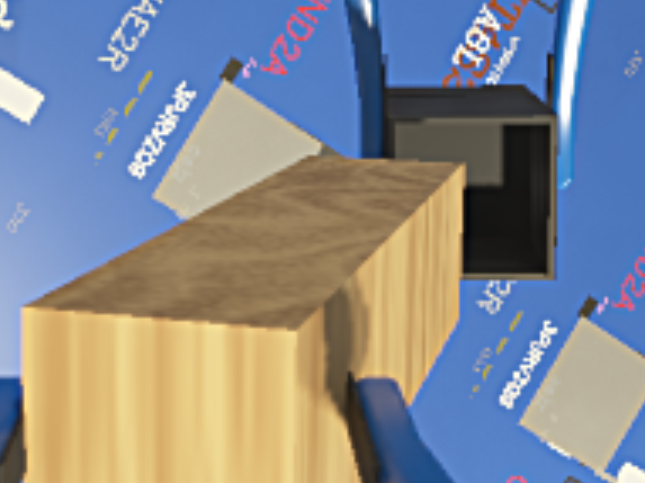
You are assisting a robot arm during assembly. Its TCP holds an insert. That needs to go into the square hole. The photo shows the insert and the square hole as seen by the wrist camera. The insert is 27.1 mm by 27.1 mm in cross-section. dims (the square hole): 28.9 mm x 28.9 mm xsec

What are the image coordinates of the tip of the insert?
(383, 237)
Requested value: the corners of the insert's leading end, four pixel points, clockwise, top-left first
(308, 155), (464, 163), (458, 319), (305, 306)
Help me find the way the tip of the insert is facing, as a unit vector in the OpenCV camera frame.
[0.28, -0.15, 0.95]
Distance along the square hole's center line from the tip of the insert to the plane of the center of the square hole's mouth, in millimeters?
Can't tell exactly from nearly end-on: roughly 15 to 41 mm. A side view would help.
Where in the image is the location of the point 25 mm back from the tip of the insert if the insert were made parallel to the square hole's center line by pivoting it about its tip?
(383, 269)
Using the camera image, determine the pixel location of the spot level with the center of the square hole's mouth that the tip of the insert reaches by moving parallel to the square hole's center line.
(382, 212)
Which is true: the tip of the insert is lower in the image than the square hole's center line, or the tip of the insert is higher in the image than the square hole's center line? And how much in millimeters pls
3 mm lower
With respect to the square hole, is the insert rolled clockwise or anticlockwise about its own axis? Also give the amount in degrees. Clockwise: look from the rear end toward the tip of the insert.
1.7 deg clockwise
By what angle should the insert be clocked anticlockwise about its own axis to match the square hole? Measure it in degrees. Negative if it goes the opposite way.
1.7
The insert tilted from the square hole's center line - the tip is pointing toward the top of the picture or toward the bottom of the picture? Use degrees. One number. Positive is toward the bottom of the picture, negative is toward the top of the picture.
0.5
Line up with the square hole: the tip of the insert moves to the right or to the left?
Right
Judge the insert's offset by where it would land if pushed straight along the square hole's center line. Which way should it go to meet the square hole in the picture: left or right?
Right
